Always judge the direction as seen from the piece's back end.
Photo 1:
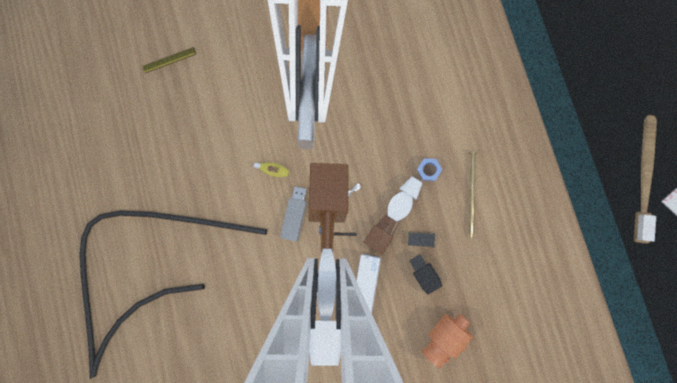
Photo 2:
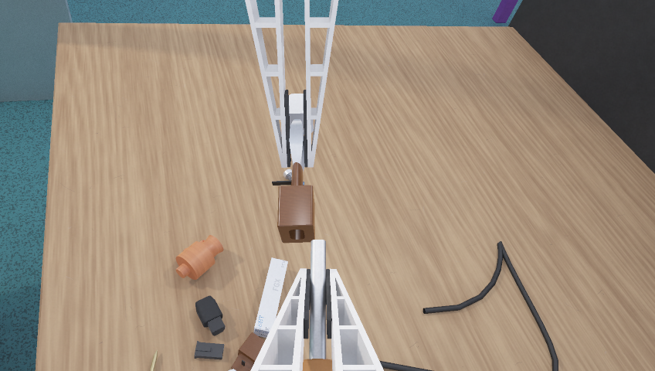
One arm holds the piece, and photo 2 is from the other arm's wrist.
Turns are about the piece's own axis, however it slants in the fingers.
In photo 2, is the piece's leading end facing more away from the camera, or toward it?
toward
